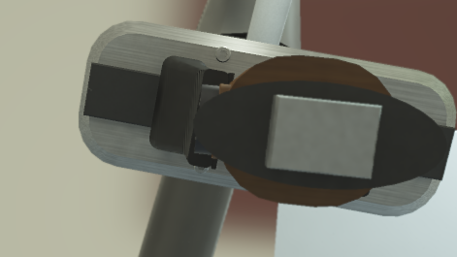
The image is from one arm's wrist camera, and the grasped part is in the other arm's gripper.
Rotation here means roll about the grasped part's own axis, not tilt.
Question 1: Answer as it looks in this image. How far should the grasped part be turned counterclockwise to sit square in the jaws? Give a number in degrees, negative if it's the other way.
-4
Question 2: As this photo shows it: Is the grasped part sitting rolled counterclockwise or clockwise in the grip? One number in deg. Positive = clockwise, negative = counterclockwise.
-4
